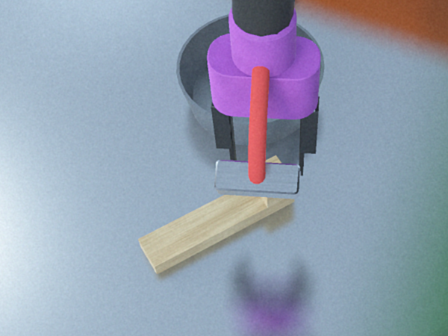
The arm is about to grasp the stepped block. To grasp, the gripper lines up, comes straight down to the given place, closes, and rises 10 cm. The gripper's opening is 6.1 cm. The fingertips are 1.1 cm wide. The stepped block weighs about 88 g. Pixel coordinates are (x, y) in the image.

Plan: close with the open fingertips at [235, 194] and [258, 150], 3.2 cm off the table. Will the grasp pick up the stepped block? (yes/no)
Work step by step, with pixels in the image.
Way in: clear.
The fingers overlap it by 1.0 cm from their tips.
They meet a corner or a slope.
That's too steep for friction to hold.
Answer: no
